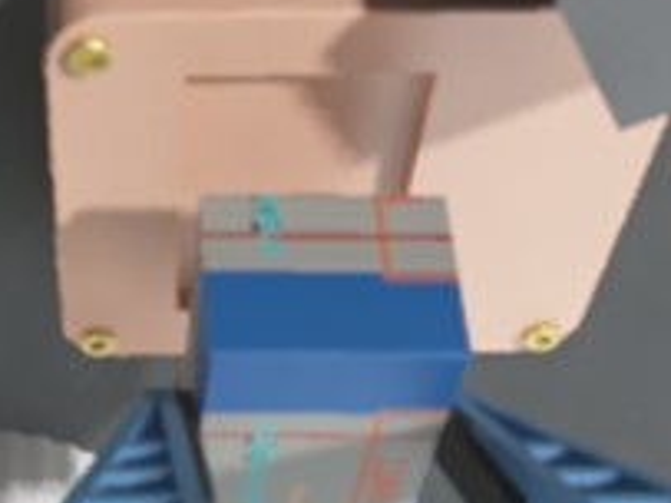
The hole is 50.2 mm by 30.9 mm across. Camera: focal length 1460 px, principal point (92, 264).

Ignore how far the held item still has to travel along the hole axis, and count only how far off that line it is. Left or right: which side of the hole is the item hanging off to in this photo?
left

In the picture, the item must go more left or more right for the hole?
More right

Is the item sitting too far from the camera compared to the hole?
Yes

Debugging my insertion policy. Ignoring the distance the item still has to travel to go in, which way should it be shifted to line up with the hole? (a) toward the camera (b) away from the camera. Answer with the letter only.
a

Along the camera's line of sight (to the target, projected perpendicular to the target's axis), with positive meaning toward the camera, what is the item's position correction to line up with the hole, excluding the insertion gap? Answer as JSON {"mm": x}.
{"mm": 3.2}
